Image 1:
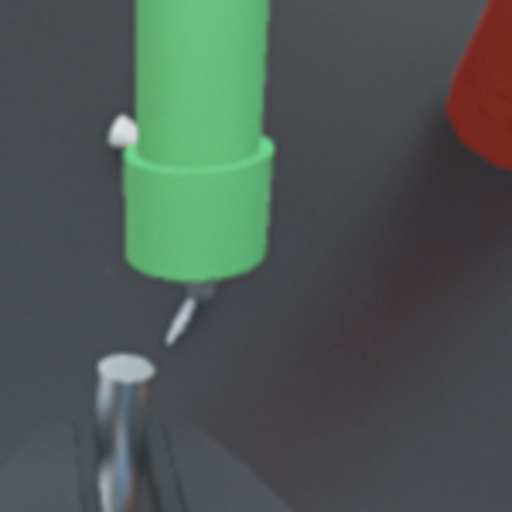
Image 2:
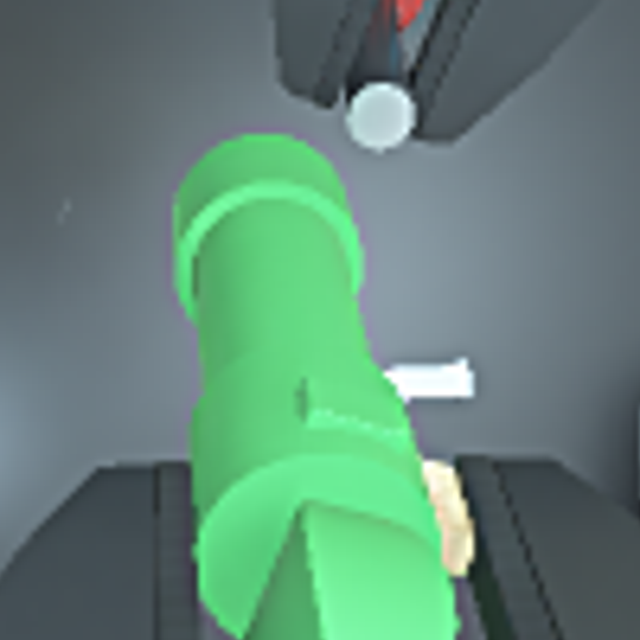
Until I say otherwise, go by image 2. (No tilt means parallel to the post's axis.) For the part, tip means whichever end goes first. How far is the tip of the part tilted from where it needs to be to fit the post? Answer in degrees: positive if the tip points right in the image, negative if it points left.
-5°

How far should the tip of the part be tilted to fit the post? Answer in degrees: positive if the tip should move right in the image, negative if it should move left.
+5°

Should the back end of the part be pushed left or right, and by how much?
Left, 5°

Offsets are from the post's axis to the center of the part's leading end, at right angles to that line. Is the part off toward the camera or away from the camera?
away from the camera

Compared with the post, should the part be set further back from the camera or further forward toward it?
Further forward

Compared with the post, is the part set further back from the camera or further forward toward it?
Further back

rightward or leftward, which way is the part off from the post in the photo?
leftward

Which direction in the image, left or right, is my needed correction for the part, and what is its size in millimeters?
Right, 11.0 mm

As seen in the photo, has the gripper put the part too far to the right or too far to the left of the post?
It has put it too far to the left.
